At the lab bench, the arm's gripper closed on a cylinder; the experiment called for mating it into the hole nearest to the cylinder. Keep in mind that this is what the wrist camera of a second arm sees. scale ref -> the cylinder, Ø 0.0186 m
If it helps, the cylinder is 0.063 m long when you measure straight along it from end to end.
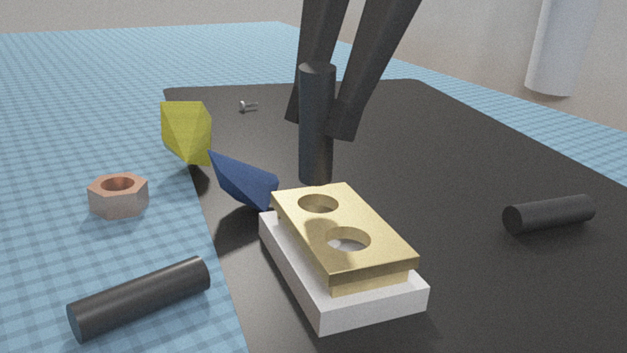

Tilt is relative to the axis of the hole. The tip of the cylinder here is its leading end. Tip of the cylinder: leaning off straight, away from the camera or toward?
Away

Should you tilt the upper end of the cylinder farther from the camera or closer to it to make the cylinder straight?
farther

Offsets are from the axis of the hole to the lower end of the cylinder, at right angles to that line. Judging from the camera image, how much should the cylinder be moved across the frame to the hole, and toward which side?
2 mm toward the right

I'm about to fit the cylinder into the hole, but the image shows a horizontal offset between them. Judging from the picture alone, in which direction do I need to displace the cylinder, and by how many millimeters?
Right, 2 mm.

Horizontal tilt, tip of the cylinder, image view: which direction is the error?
Right

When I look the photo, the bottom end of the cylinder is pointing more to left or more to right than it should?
right

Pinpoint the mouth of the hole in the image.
[318, 203]

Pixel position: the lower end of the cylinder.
[315, 177]

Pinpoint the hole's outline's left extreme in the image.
[297, 201]

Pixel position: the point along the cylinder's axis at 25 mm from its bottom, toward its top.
[316, 137]

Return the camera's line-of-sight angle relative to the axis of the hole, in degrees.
62

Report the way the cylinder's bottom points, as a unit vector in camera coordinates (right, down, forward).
[-0.02, 0.86, 0.51]

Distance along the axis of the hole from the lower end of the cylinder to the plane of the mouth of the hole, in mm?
17 mm

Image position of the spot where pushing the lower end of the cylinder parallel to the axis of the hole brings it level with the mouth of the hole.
[313, 204]
